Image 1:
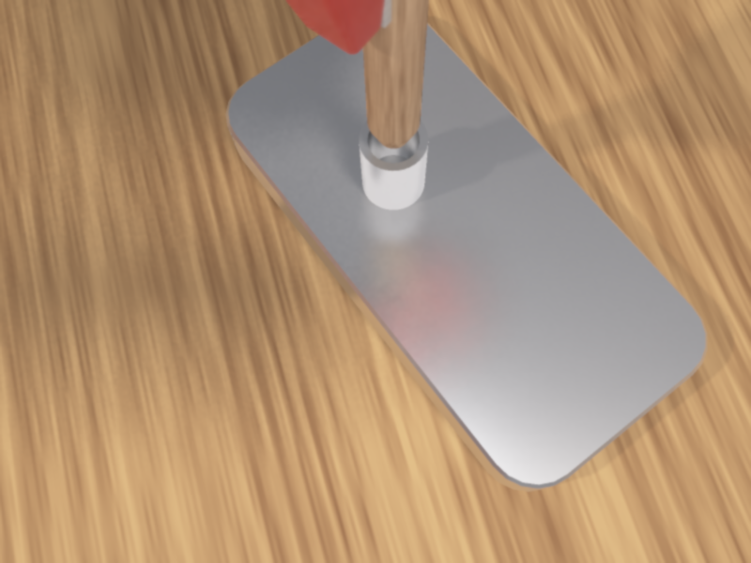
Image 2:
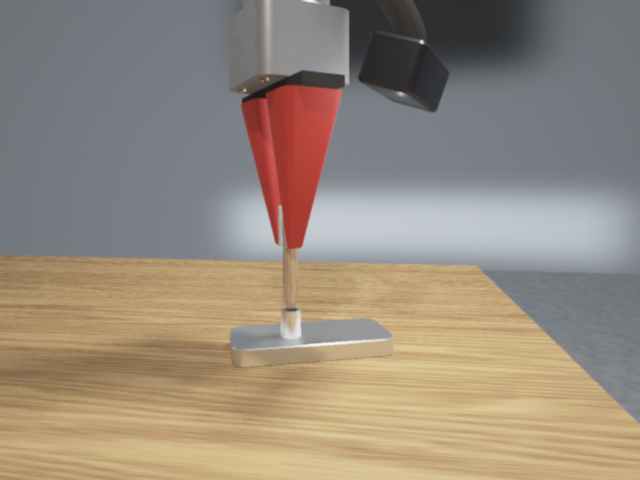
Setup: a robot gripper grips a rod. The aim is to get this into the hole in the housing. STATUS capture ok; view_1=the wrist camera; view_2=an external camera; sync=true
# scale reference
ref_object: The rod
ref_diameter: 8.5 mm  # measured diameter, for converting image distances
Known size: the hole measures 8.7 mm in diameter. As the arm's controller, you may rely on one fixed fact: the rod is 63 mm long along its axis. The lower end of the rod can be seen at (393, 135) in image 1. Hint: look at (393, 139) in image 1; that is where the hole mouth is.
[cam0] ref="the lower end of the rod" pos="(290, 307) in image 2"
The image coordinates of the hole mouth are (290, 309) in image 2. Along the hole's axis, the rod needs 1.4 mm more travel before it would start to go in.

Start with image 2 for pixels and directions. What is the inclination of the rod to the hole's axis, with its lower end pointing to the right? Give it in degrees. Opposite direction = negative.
0
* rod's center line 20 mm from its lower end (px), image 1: (394, 64)
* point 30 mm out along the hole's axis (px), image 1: (394, 25)
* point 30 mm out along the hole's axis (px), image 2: (290, 259)
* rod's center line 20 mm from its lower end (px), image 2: (290, 273)
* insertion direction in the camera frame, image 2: [0.00, 0.99, 0.11]
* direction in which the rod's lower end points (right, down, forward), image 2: [0.00, 0.99, 0.11]
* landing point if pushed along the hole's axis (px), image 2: (290, 309)
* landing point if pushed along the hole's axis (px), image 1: (393, 139)
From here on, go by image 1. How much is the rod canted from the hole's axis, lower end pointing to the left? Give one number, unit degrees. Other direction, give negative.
0
